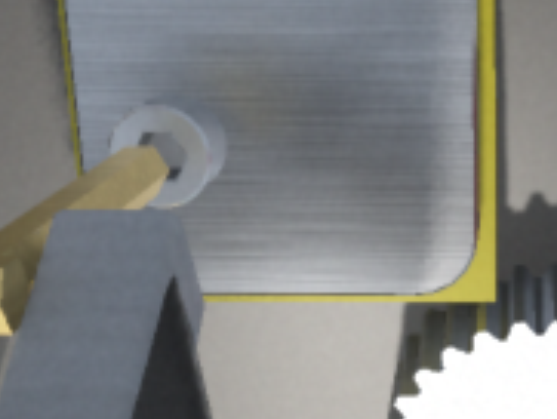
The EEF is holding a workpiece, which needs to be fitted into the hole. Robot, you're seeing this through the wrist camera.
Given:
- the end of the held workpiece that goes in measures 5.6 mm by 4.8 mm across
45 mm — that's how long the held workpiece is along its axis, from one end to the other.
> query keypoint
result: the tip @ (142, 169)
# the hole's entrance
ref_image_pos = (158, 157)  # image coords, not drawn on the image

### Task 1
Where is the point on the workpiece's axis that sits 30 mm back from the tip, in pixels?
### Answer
(35, 249)
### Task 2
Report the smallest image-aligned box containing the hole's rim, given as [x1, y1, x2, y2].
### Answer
[131, 133, 184, 181]
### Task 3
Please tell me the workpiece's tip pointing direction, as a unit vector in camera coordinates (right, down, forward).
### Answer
[0.01, -0.32, 0.95]
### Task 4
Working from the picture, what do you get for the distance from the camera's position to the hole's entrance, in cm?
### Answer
14.4 cm
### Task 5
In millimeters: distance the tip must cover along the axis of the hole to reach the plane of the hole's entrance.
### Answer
6.0 mm
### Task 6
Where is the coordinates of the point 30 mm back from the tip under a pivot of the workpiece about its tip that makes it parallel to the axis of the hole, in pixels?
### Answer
(38, 249)
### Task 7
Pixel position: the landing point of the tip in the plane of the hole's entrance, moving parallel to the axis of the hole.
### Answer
(158, 157)
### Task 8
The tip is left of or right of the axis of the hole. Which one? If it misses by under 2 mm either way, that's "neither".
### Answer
neither
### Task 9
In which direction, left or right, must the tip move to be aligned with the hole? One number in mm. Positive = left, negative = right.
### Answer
0.0
